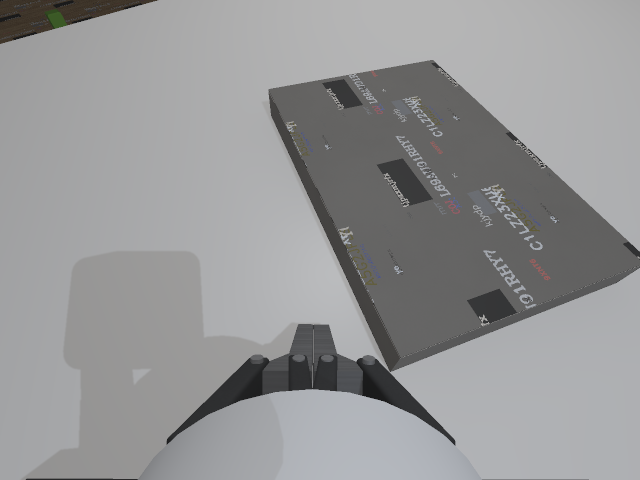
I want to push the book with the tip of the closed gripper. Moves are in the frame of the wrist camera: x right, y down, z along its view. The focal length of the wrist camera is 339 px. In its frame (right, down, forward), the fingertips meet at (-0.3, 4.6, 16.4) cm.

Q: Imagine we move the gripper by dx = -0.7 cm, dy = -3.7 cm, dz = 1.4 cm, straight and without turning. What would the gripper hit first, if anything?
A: Nothing

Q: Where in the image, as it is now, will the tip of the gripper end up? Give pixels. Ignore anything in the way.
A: (299, 257)
